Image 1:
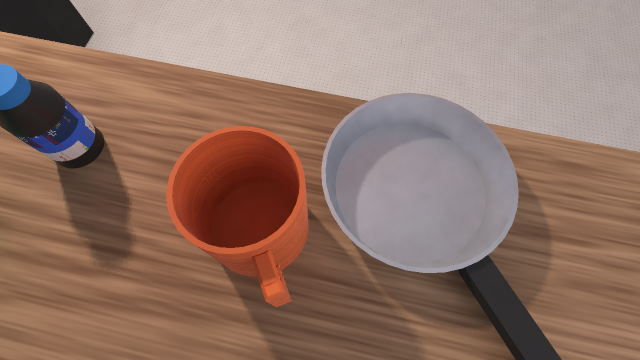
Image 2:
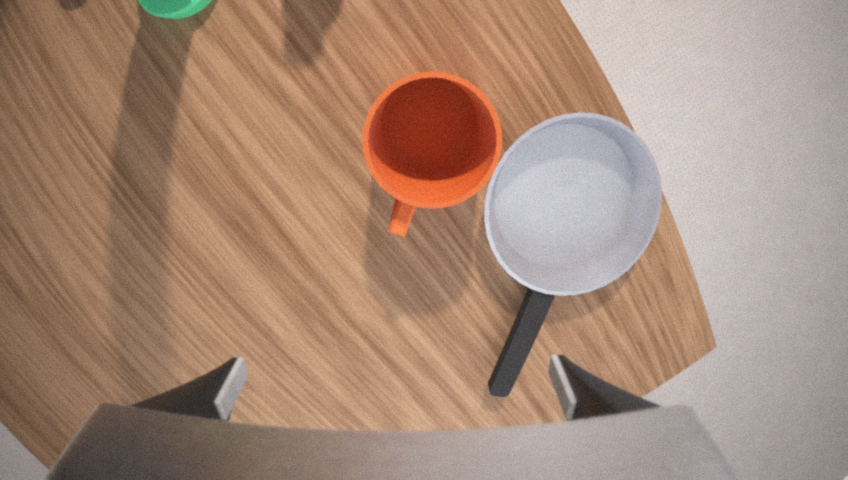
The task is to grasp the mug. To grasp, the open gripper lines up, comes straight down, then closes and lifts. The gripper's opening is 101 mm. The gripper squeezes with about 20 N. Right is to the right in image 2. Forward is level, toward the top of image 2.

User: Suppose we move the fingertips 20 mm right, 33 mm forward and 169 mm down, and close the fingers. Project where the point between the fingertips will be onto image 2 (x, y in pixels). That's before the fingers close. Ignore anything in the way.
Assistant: (437, 158)

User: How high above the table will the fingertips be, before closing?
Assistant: 77 mm

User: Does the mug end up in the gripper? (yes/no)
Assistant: yes

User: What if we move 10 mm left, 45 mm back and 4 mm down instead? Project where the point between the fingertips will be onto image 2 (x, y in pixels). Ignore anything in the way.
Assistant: (372, 448)

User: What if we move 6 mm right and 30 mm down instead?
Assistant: (414, 320)

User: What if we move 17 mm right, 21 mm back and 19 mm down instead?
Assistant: (444, 380)

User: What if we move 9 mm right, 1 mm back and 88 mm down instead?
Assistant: (421, 257)

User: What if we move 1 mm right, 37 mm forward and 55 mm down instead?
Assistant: (401, 205)

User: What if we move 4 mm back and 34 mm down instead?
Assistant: (398, 322)

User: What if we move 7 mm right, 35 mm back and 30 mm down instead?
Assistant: (418, 388)

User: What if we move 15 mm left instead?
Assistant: (346, 368)
